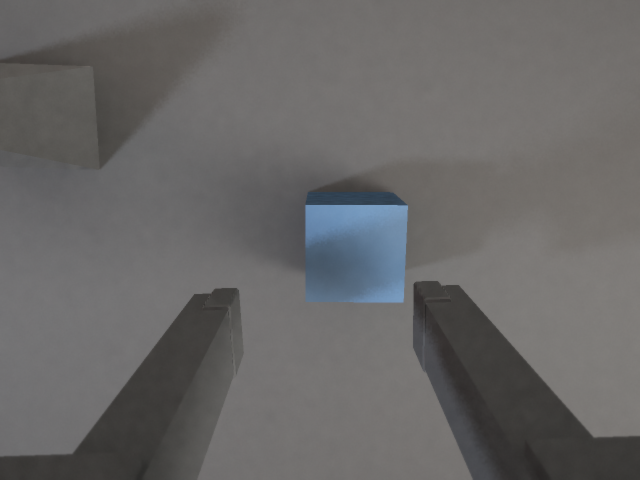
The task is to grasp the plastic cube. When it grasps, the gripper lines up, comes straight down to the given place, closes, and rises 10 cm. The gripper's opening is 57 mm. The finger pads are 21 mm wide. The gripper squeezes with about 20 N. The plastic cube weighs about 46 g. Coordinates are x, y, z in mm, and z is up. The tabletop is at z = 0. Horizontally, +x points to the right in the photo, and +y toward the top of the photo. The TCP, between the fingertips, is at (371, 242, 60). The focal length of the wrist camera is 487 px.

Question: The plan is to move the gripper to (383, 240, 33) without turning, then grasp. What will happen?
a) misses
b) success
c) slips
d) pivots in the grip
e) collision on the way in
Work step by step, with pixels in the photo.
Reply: Open fingertips: (283, 299) and (430, 294)
Their height above the table: 33 mm
Way in: clear.
The fingers overlap it by 4 mm from their tips.
Width at the pads: 37 mm
Once gripped, the pads press on it head-on.
Weight: about 46 g
Center of mass: (352, 243), 15 mm horizontally from the middle of where it's gripped
The pads can hold that.
Answer: b

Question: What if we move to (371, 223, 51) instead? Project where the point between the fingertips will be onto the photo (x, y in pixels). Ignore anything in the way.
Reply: (326, 358)

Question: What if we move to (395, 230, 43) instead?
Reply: (391, 332)

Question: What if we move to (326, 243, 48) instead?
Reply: (200, 304)
